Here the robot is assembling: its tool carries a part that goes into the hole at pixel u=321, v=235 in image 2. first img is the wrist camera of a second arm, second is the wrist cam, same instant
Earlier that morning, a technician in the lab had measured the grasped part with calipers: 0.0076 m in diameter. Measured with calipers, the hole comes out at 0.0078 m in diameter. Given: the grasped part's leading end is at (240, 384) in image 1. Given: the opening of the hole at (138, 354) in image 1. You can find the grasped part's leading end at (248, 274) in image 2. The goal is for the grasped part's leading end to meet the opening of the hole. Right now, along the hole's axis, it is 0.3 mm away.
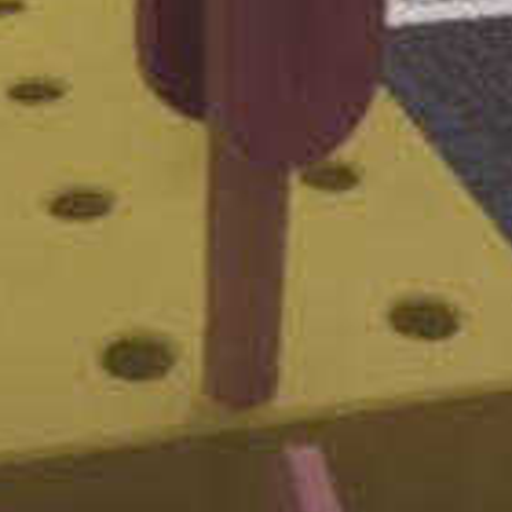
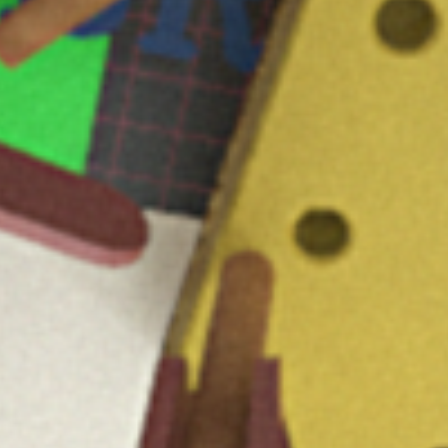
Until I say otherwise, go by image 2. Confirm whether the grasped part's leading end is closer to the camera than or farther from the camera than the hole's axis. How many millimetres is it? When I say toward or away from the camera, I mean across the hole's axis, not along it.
Farther, 6 mm
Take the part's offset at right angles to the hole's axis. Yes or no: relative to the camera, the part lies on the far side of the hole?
Yes
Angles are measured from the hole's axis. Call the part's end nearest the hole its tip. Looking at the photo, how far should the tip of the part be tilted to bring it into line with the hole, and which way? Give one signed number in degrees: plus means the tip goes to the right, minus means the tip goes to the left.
-2°
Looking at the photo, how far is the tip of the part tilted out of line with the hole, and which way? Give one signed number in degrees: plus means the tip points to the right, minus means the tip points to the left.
2°
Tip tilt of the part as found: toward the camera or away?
As found, the tip is tilted 2° away from the camera.
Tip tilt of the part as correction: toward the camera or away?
As correction, the tip should be tilted 2° toward the camera.
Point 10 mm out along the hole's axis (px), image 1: (137, 272)
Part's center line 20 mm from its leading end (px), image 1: (247, 216)
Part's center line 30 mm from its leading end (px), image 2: (226, 392)
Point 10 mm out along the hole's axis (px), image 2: (321, 271)
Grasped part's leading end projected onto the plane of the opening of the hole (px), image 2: (248, 273)
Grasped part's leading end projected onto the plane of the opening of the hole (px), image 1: (240, 386)
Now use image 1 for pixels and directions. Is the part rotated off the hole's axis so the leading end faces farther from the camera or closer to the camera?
Farther
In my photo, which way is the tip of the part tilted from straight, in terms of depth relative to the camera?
Away from the camera
